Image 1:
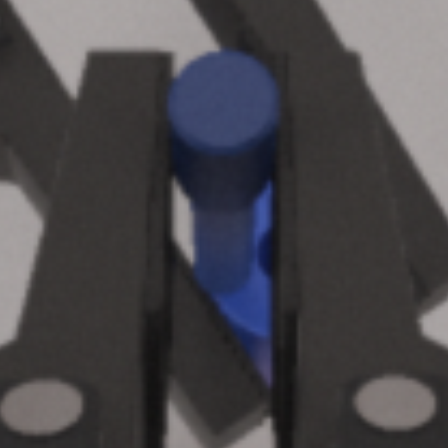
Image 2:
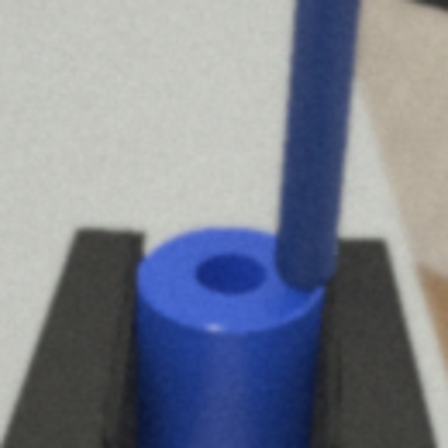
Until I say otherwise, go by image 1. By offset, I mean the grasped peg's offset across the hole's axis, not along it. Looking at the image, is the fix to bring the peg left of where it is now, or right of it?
The fix is to bring it right.

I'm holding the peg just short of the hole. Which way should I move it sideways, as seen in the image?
Right.

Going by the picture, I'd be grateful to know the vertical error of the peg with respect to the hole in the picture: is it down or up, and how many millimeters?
Down, 2.2 mm

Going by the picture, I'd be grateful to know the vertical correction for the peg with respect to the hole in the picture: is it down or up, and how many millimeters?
Up, 2.2 mm

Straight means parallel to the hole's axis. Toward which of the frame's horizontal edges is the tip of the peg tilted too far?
Toward the top edge

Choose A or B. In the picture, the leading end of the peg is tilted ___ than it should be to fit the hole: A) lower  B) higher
B
